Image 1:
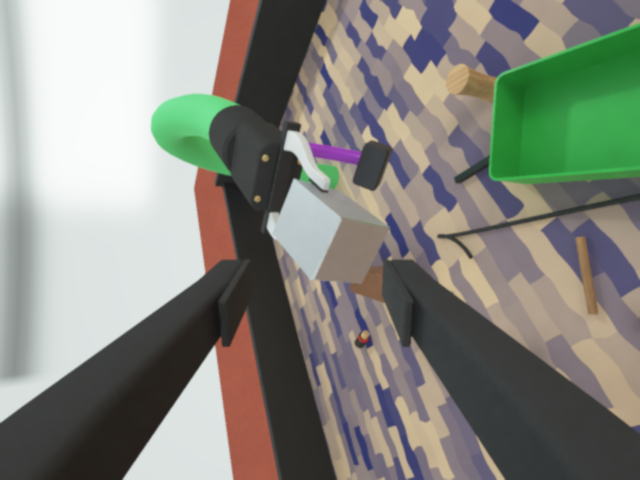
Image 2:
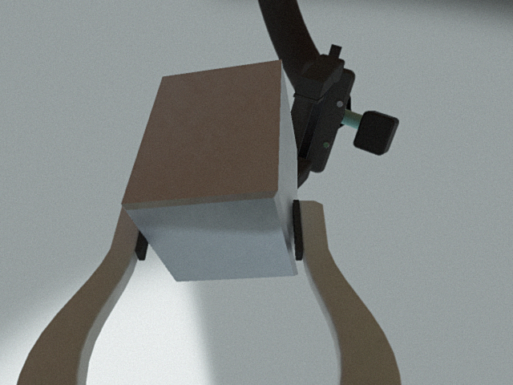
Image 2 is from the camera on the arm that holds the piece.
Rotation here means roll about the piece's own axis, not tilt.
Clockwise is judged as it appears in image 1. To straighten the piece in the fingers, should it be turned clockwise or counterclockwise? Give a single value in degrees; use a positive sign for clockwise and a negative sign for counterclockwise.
-11
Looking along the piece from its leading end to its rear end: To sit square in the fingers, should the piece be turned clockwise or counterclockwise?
Counterclockwise
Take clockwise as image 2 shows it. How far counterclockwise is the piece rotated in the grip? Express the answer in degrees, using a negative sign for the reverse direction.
+11
